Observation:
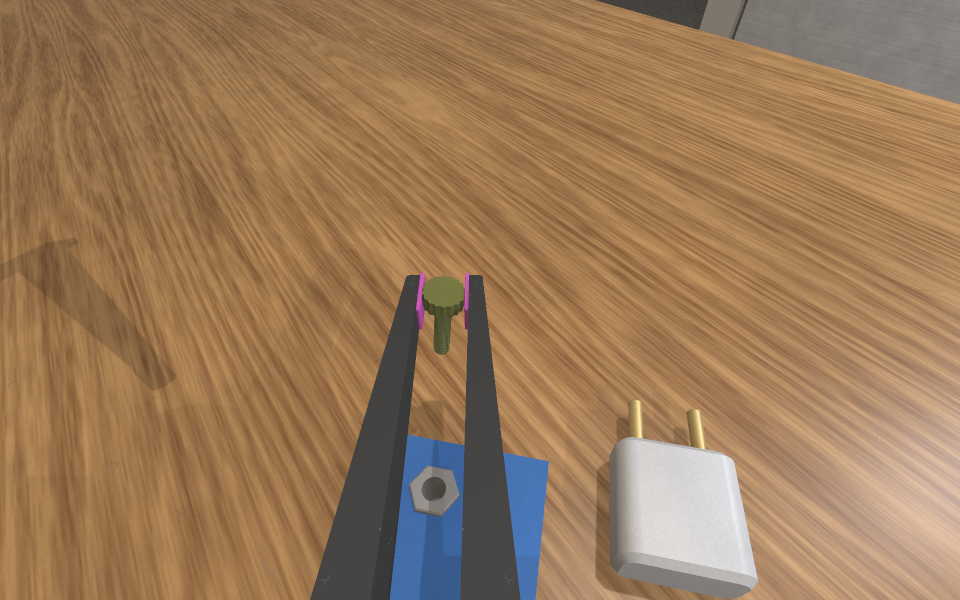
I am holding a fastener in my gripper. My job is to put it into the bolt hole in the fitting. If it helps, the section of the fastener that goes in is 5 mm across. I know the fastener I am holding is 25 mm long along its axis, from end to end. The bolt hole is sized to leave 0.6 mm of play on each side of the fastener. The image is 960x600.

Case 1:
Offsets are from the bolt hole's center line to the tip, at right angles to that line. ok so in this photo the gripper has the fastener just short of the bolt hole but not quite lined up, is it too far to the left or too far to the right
too far to the right

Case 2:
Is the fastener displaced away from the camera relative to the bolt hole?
Yes

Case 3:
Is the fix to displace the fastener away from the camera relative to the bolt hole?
No

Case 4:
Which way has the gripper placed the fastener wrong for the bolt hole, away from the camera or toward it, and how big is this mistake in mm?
Away from the camera, 41 mm.

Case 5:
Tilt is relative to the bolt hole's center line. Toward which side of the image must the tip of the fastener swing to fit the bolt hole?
Right
